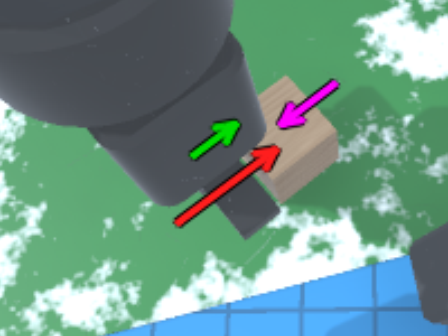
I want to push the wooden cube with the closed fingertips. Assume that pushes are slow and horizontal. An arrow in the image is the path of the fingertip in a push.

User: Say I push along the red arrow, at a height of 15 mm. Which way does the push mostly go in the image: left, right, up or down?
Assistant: right

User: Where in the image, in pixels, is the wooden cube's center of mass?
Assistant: [283, 140]

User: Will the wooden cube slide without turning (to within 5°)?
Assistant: Yes
